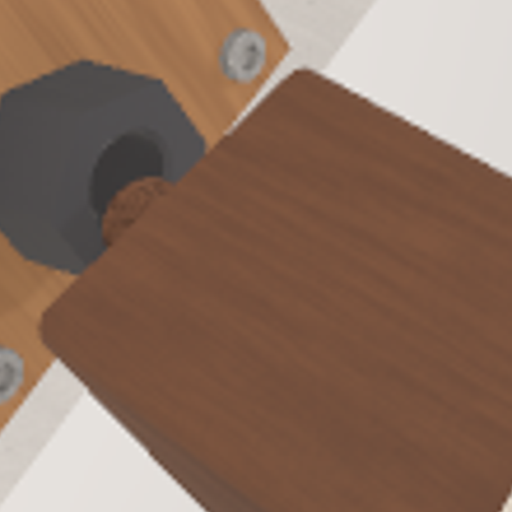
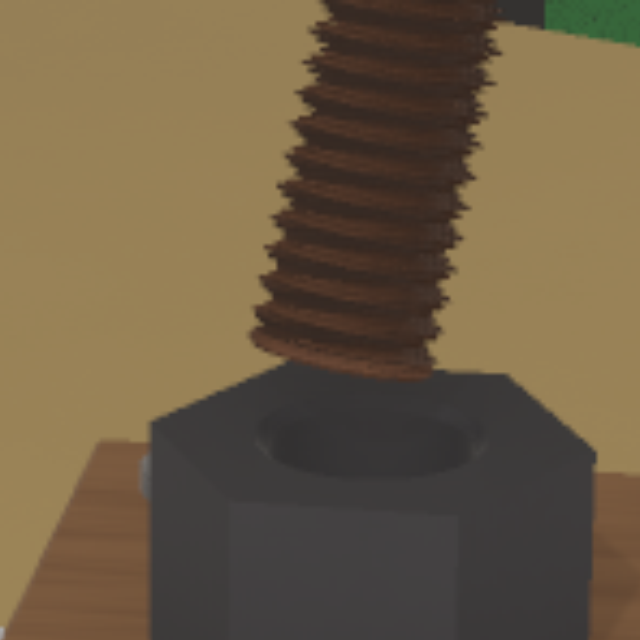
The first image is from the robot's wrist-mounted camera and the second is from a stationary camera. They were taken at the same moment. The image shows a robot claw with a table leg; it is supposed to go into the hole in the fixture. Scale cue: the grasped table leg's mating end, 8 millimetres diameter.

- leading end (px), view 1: (142, 220)
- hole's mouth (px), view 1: (131, 181)
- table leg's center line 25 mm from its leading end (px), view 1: (291, 318)
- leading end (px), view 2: (339, 360)
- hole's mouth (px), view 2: (371, 436)
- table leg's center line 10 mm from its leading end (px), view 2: (389, 117)
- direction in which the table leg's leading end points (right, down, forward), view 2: [-0.20, 0.94, 0.28]
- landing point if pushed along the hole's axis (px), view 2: (339, 412)
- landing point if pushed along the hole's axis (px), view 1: (124, 214)

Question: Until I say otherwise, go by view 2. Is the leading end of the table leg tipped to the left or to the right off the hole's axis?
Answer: left

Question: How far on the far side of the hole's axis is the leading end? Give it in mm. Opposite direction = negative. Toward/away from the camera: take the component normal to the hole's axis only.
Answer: 2.6

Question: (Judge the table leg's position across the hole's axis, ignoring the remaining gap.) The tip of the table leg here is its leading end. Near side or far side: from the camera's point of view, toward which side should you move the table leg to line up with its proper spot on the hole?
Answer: Near side

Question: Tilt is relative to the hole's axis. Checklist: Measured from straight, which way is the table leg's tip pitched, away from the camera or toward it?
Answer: The tip is pitched 12.9° toward the camera.

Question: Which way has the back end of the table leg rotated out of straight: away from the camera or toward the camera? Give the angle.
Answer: Away from the camera, 12.9°
